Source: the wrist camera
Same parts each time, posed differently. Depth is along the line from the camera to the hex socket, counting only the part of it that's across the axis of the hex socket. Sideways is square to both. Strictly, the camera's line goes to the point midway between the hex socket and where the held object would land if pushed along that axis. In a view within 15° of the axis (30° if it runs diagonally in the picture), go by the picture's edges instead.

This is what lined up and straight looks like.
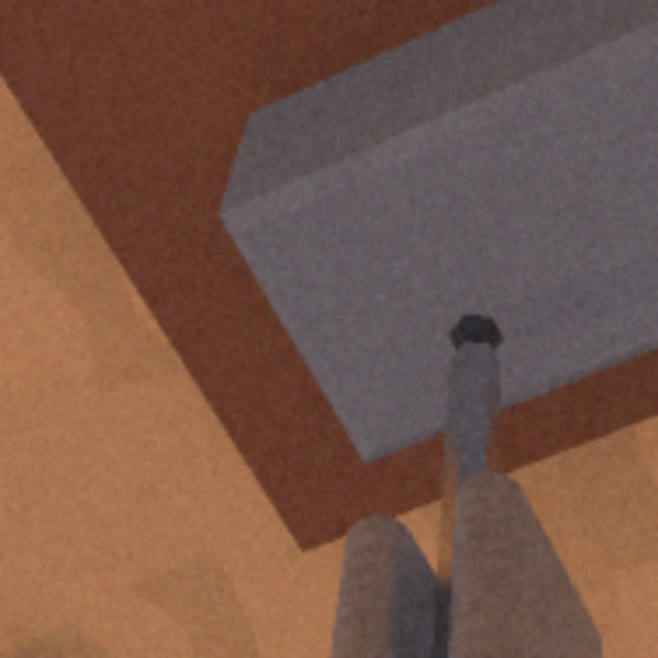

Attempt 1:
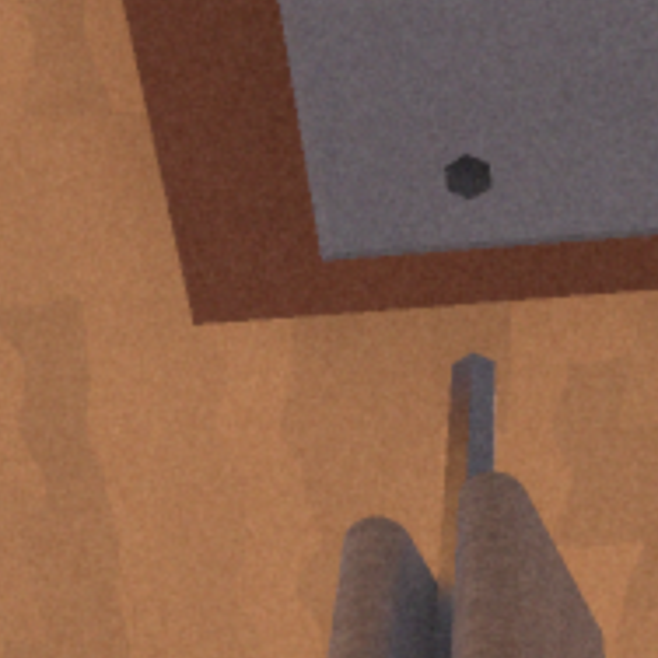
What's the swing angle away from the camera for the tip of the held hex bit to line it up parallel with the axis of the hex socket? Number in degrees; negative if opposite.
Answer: -6
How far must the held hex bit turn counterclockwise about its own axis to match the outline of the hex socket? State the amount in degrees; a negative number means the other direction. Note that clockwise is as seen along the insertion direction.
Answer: -1
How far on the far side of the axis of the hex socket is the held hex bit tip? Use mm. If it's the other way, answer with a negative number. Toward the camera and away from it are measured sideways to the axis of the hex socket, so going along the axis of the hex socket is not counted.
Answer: 7
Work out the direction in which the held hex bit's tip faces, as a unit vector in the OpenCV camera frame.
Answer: [0.00, -0.53, 0.85]
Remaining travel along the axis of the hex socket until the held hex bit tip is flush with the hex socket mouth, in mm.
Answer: 26 mm

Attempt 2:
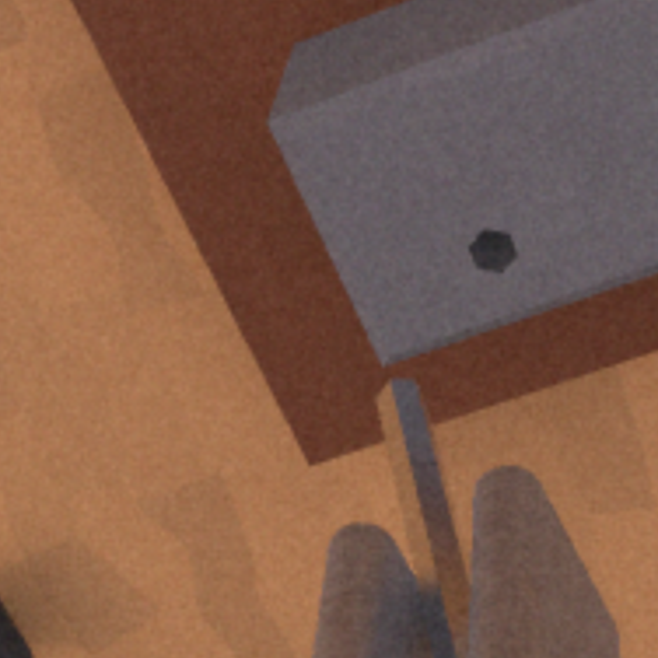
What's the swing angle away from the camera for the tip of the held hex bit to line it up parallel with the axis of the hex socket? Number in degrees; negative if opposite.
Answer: -5
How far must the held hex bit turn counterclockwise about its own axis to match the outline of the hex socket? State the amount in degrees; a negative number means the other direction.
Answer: -4
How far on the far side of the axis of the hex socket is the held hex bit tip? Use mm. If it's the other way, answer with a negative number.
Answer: 5
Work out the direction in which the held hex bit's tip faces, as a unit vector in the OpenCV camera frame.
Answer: [-0.16, -0.48, 0.87]
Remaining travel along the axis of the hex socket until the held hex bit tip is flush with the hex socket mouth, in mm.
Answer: 26 mm

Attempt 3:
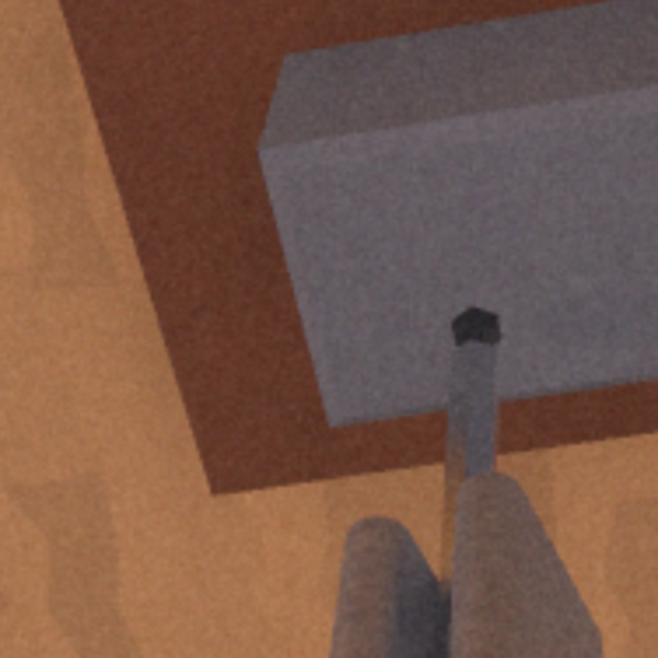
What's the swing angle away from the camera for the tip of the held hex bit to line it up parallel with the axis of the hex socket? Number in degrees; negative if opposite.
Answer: 0
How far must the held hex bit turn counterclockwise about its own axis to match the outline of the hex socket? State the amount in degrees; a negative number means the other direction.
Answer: 0
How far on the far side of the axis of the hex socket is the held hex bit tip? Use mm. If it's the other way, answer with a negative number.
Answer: 0
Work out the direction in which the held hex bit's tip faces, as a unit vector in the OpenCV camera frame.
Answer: [0.00, -0.56, 0.83]
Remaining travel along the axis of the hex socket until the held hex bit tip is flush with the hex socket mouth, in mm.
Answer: 6 mm

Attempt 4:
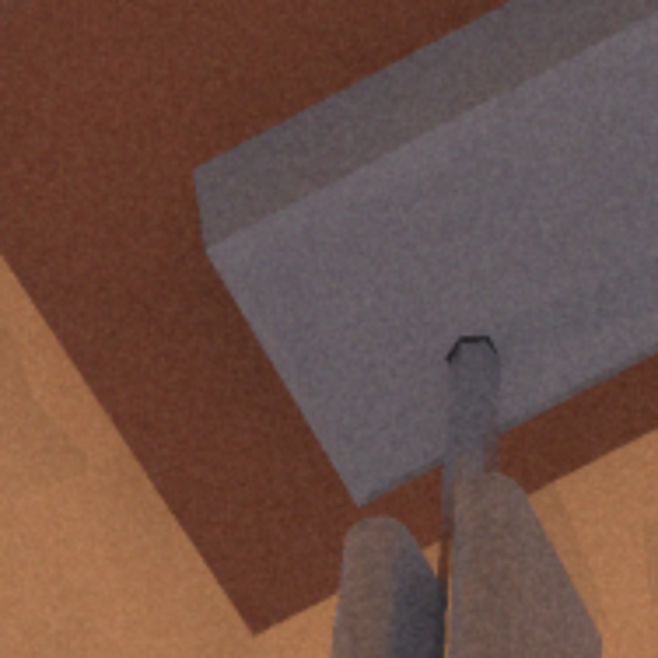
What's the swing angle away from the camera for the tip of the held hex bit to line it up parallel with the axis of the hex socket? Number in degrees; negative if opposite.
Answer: 2
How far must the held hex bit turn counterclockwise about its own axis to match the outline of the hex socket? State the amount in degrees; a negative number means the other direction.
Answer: -9
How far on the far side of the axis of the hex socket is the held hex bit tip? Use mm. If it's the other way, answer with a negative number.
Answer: 0
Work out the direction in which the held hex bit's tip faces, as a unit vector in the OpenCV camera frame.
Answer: [0.00, -0.56, 0.83]
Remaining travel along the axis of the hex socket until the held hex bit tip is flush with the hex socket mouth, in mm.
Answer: 1 mm

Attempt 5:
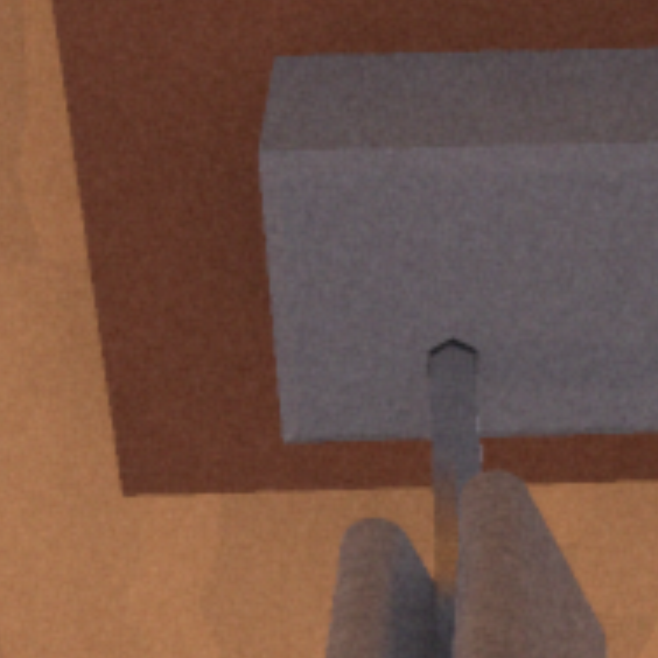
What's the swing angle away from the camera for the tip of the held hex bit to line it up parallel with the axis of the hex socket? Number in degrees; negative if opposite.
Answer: 0
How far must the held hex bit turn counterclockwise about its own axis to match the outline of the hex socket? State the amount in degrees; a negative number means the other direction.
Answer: -4
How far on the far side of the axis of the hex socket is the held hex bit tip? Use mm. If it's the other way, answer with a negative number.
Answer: 0
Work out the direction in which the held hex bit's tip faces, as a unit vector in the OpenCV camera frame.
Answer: [-0.05, -0.55, 0.83]
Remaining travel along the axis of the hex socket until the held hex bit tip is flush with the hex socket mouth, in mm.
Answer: 1 mm

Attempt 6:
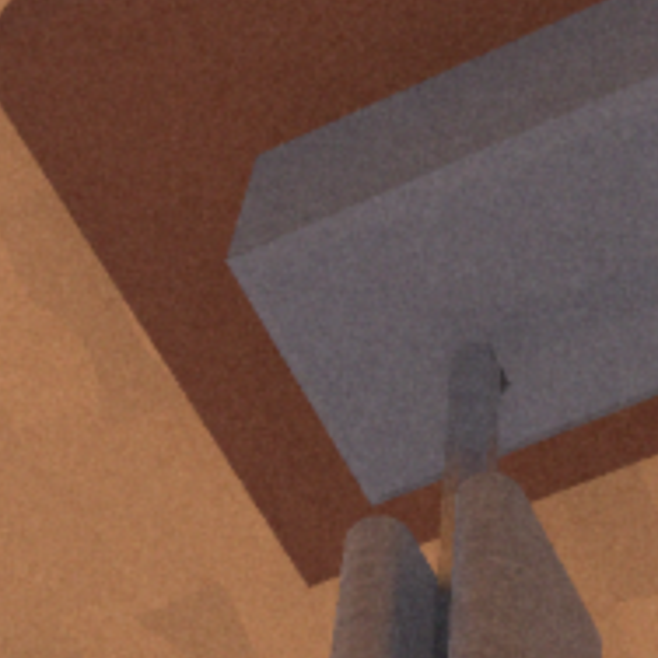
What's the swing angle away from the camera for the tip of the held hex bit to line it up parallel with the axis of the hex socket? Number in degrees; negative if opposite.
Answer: 0
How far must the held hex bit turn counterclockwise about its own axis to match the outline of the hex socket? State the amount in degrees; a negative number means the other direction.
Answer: 1
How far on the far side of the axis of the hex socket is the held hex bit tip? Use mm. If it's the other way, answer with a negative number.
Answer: -4
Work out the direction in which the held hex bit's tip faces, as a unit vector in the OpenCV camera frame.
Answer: [0.00, -0.56, 0.83]
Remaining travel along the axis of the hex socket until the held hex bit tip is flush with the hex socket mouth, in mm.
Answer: 3 mm

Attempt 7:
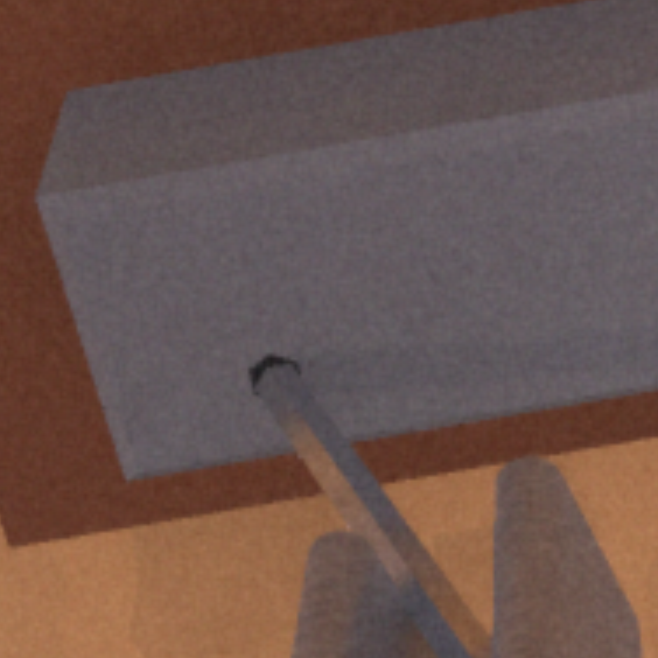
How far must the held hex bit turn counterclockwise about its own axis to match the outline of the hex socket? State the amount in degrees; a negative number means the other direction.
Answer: -16
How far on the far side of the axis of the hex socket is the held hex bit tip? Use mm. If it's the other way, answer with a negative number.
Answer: 0
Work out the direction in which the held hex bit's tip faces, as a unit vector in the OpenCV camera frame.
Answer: [-0.43, -0.53, 0.73]
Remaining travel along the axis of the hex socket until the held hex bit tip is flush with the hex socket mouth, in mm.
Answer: 1 mm
